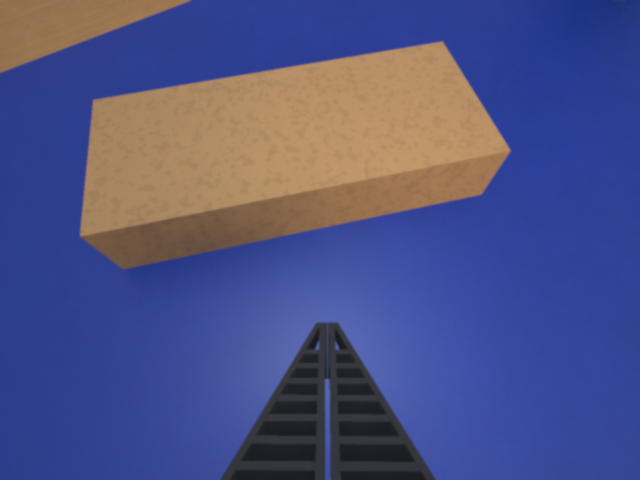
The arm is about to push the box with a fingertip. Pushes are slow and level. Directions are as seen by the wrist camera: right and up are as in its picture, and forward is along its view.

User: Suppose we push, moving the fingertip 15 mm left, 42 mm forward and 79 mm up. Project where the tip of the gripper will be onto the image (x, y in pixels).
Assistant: (293, 143)

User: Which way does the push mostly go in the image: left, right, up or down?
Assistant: up

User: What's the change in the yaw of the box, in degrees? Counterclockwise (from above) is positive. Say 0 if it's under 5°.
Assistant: 0

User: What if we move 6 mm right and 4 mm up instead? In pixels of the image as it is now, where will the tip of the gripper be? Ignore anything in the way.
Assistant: (343, 318)

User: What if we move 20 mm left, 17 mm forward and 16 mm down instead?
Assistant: (279, 357)

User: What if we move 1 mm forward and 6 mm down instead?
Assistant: (326, 343)

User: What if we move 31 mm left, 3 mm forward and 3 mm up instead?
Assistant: (243, 318)
